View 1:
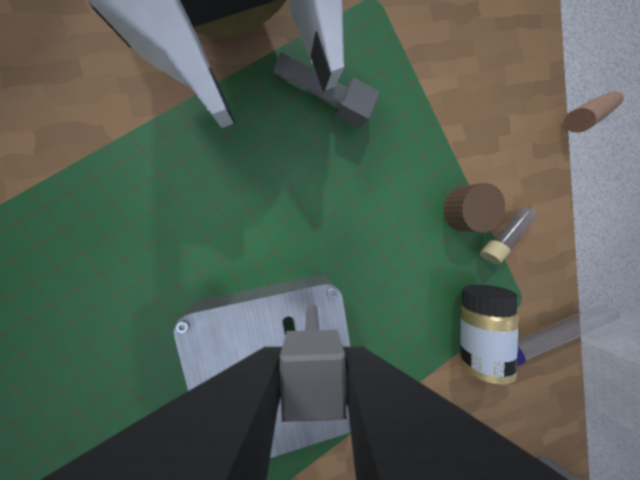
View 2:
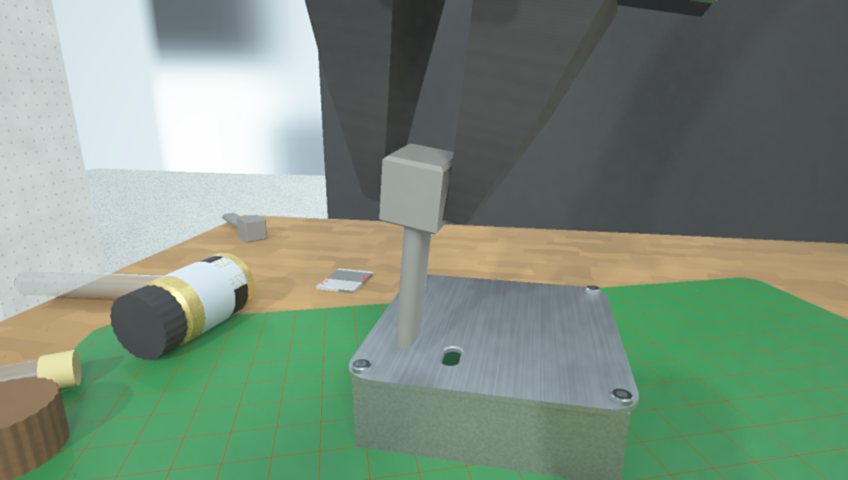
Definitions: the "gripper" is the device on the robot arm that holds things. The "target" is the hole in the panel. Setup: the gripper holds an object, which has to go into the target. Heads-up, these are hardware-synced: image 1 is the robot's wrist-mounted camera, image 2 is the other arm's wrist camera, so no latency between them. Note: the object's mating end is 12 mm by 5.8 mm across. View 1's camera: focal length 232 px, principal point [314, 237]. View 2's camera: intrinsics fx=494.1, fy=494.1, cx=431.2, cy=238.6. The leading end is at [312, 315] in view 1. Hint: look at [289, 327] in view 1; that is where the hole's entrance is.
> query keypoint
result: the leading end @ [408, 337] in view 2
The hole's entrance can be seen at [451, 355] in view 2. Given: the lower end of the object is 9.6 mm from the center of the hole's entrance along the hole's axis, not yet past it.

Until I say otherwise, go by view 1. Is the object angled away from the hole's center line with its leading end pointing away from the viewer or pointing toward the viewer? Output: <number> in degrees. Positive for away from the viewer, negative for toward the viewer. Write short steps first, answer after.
If it were straight, the object would be seen about 25° from end-on
It's seen about 17° from end-on
Its back end leans 25 - 17 = 8° toward the viewer, so its leading end points away from the viewer
Answer: 8

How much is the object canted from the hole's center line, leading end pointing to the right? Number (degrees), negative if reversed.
7

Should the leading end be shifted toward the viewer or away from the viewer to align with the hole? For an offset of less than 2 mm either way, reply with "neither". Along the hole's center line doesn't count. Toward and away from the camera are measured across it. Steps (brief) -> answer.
View 1: leading end at [312, 315], hole at [289, 327]
View 2: leading end at [408, 337], hole at [451, 355]
Let g be the gap along the axis, d the offset away from view 1's camera, and s the offset to the right in view 1
s ≈ 13.3 mm
In view 1 it looks -3.7 mm out along the axis: 0.45 g + 0.89 d - 0.1 s = -3.7
In view 2 it looks 5.4 mm out along the axis: 0.87 g + 0.49 d + 0.06 s = 5.4
Solving: g = 9.5 mm, d = -7.5 mm
Answer: Away

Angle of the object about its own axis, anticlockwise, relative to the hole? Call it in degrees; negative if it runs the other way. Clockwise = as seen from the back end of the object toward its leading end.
-9
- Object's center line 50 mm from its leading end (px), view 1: [313, 367]
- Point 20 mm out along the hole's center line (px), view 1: [291, 347]
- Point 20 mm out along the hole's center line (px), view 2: [452, 301]
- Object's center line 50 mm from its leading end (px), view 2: [421, 192]
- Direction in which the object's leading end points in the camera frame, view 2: [-0.09, 0.89, 0.44]
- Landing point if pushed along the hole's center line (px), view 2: [408, 363]
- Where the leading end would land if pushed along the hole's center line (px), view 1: [309, 308]
